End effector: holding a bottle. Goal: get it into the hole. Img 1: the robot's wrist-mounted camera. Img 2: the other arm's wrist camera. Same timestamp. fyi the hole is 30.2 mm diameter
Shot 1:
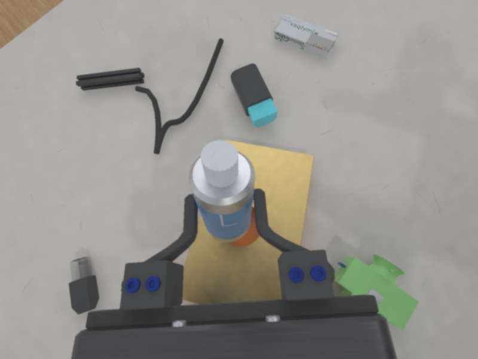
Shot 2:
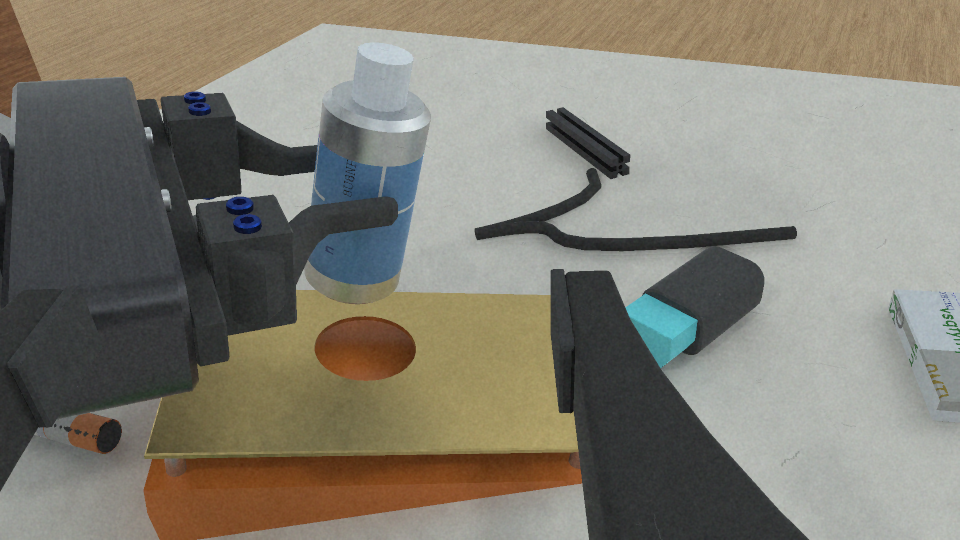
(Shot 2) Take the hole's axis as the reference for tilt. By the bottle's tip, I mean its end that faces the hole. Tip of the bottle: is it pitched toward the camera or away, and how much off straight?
Away, 2°
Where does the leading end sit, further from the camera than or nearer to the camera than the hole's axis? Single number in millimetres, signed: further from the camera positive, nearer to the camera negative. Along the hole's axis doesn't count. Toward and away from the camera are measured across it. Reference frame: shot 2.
5.2
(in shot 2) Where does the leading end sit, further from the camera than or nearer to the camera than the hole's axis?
Further
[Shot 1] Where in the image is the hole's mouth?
[240, 224]
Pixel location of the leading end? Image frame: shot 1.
[227, 220]
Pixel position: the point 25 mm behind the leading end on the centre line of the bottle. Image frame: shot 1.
[225, 204]
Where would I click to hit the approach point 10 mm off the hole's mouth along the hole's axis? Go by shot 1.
[239, 220]
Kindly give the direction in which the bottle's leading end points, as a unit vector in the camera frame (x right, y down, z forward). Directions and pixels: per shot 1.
[0.01, 0.49, 0.87]
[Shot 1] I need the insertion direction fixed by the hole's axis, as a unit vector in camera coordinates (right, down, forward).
[0.07, 0.42, 0.90]
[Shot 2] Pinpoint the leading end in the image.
[351, 279]
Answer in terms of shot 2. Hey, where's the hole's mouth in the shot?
[365, 346]
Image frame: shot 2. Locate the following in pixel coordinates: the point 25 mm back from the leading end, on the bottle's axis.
[362, 206]
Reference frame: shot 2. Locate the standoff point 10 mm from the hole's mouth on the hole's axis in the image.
[367, 320]
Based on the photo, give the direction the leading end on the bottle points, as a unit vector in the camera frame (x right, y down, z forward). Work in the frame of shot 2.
[-0.21, 0.80, 0.56]
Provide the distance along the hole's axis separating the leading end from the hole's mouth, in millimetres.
20.9
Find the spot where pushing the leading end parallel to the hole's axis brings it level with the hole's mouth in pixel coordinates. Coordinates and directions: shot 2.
[349, 335]
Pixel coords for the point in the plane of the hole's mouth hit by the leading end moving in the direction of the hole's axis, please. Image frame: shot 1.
[231, 229]
